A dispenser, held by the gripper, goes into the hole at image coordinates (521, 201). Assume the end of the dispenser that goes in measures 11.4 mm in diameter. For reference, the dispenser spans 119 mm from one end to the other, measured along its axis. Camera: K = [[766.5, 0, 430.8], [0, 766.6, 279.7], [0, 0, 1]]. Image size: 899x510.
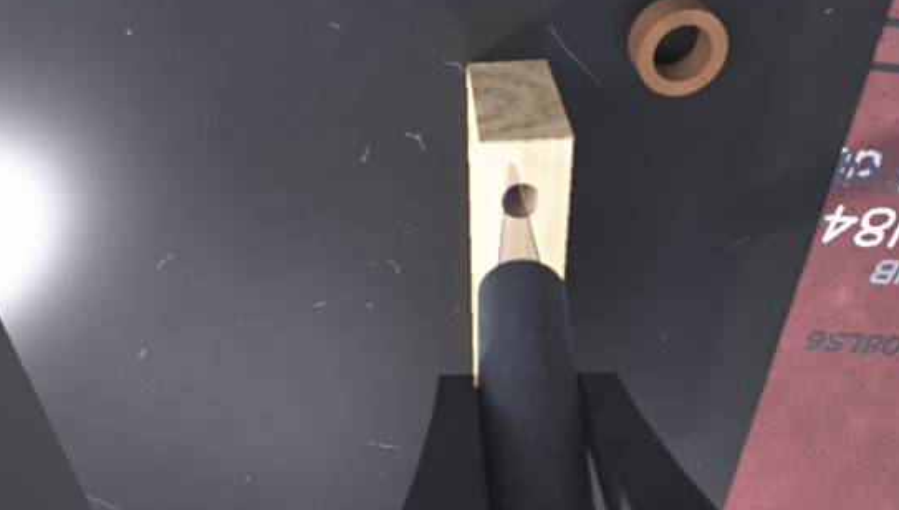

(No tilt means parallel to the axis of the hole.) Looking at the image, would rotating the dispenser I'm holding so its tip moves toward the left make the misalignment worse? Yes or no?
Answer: No
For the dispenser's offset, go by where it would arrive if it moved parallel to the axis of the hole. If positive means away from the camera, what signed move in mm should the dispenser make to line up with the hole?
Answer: +15.4 mm
